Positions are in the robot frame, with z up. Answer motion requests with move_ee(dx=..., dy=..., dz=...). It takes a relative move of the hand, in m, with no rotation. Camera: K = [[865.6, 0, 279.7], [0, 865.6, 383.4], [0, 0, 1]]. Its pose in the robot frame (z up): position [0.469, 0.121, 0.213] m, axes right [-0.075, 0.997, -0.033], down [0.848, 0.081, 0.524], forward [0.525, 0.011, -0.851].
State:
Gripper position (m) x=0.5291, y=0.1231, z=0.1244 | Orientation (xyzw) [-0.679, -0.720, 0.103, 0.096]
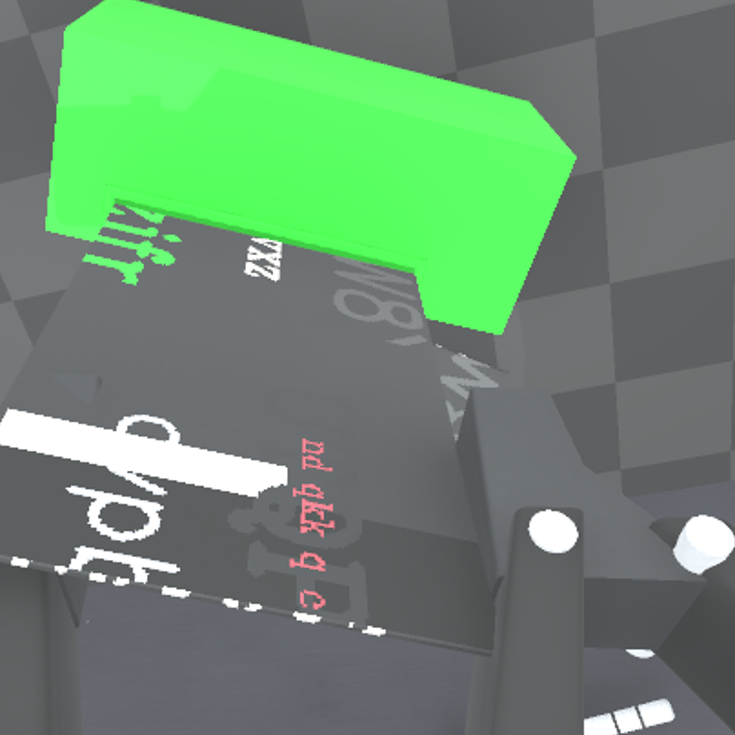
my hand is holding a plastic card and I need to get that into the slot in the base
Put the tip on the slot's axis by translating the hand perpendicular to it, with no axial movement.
move_ee(dx=-0.0001, dy=-0.0002, dz=0.0000)
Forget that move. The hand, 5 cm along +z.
move_ee(dx=0.0000, dy=0.0000, dz=0.0500)
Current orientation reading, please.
[-0.679, -0.720, 0.103, 0.096]
